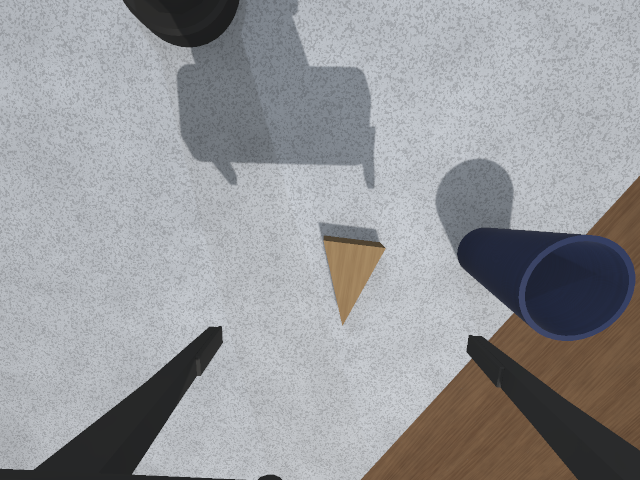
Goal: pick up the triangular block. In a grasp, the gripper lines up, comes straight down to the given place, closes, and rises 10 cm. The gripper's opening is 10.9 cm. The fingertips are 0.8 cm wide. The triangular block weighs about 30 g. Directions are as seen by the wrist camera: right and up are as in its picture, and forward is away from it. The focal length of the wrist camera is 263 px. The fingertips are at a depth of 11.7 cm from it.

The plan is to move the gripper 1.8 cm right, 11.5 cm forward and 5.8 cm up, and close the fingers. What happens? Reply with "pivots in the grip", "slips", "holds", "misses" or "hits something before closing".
misses
